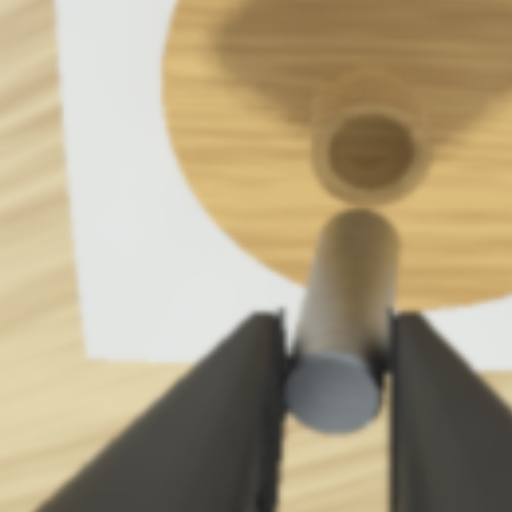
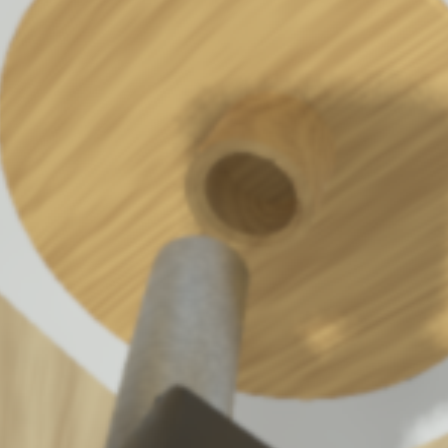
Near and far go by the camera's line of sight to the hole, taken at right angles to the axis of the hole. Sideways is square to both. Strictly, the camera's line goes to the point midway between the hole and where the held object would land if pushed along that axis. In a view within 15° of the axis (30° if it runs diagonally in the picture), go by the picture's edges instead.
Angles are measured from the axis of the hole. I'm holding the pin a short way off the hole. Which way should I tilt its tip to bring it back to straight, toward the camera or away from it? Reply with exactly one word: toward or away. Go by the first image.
toward

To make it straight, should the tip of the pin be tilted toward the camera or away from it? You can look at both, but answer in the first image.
The tip should be tilted 9° toward the camera.

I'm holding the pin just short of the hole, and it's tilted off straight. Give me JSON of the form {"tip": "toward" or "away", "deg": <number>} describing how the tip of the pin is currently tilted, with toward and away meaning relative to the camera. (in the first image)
{"tip": "away", "deg": 9}

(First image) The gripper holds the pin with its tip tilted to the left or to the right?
The tip is tilted to the right.

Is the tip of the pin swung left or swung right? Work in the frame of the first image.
It's swung right.

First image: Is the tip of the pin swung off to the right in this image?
Yes.

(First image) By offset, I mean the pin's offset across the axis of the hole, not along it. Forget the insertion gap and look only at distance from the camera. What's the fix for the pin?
Move it toward the camera.

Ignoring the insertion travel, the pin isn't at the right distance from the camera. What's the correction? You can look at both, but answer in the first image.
Bring it closer to the camera.

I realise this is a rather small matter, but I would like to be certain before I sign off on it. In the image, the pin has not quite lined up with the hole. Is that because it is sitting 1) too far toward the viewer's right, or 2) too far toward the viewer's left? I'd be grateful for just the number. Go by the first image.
2

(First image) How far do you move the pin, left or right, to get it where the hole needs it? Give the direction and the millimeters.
2.9 mm right
